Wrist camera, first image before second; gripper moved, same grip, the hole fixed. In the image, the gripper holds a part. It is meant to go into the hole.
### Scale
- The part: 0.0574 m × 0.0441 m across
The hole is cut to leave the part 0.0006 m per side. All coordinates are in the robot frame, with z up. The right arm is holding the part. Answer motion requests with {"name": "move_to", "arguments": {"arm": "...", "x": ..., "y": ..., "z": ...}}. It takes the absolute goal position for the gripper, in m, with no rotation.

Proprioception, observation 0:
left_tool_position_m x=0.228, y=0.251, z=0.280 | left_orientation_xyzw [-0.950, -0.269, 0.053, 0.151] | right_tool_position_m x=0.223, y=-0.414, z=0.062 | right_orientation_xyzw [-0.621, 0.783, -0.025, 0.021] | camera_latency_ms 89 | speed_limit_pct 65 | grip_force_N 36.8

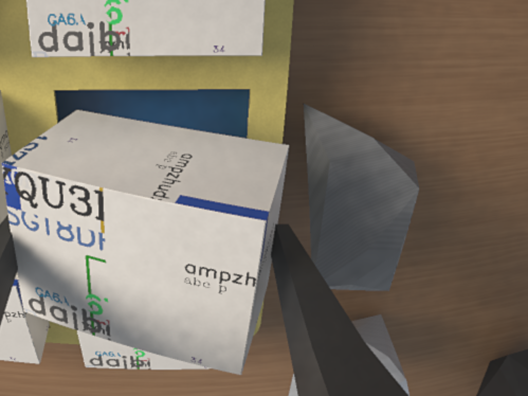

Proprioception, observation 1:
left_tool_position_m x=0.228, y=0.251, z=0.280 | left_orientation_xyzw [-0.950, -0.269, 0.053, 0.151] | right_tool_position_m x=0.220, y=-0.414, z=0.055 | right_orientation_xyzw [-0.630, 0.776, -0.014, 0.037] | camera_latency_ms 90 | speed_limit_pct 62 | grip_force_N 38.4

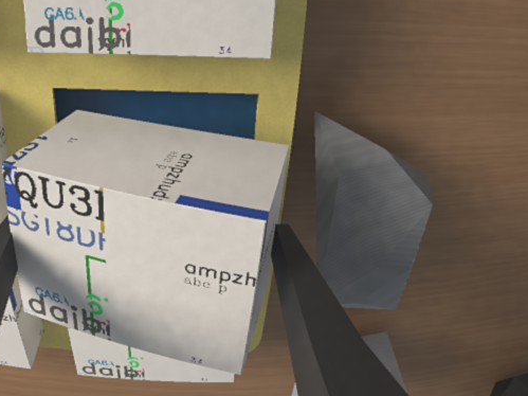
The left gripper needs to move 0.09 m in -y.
{"name": "move_to", "arguments": {"arm": "left", "x": 0.228, "y": 0.161, "z": 0.280}}
